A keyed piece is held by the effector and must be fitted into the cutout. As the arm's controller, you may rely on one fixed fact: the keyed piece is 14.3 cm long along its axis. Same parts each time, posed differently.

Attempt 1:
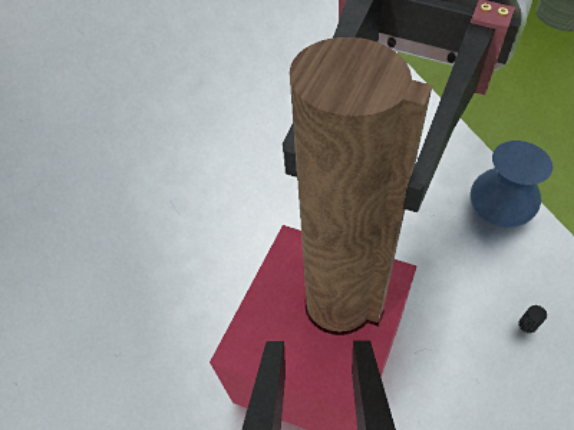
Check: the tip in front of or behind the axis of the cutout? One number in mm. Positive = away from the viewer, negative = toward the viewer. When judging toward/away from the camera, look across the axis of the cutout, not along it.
0.0
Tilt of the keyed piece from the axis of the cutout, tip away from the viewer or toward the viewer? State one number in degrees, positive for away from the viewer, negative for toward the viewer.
0
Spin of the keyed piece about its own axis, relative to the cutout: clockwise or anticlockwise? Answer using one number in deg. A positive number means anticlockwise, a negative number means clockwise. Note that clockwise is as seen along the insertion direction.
0
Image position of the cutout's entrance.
[339, 304]

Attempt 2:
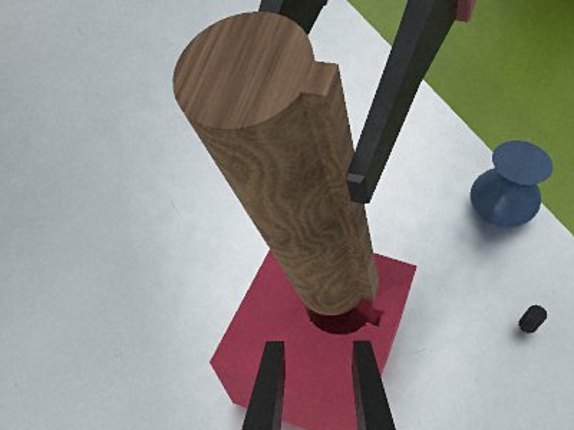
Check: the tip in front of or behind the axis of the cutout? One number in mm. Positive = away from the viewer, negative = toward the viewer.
1.3
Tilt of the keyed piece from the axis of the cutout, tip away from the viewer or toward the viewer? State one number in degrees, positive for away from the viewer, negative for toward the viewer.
10
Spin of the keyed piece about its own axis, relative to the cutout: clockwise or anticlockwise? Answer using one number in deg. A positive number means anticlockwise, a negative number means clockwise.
2
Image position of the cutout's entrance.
[339, 304]
